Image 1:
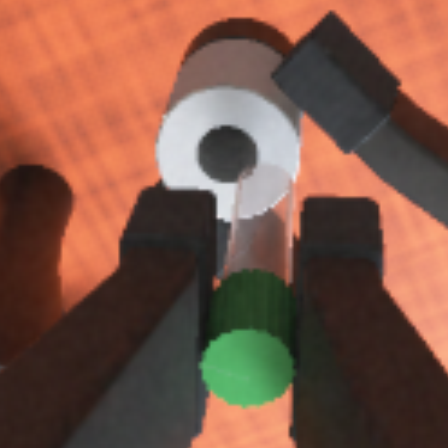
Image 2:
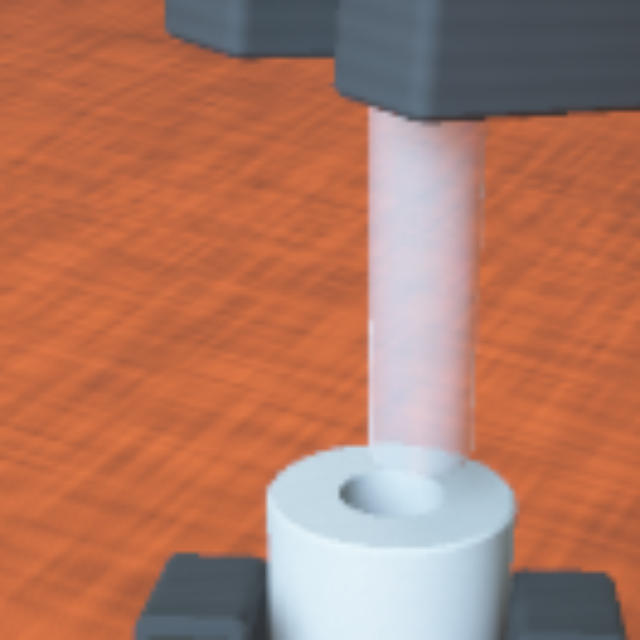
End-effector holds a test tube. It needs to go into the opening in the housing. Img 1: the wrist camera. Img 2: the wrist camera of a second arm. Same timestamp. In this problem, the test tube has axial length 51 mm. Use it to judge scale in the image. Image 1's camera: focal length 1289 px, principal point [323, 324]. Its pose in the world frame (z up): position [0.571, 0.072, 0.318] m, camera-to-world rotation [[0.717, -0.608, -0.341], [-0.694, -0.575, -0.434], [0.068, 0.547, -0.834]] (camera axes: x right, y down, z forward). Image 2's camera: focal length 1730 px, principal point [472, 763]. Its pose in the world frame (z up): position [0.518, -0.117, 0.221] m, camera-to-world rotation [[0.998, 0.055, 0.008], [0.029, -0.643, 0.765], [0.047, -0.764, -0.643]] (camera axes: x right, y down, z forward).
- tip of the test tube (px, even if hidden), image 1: [265, 186]
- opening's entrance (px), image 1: [227, 155]
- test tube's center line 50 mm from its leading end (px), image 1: [248, 363]
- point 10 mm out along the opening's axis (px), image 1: [222, 180]
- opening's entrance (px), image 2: [392, 493]
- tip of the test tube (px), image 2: [419, 457]
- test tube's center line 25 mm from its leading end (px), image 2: [428, 146]
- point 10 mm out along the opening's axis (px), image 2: [395, 384]
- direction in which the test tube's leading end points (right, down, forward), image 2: [-0.04, 0.82, 0.57]
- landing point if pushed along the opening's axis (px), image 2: [417, 525]
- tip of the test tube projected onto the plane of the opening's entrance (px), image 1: [267, 170]
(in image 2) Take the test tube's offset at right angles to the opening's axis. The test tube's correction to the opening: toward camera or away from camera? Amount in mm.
Away from camera, 6 mm.
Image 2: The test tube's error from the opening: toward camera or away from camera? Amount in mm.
Toward camera, 6 mm.
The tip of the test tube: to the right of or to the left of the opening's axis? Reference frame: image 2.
right
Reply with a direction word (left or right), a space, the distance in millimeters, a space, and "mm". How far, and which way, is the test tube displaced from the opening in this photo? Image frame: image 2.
right 2 mm
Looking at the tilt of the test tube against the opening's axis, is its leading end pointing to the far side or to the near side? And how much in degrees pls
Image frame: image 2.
far side, 1°
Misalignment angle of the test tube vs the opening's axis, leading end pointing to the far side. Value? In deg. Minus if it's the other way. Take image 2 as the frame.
1
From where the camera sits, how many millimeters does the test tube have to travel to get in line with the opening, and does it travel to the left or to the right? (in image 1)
6 mm, to the left
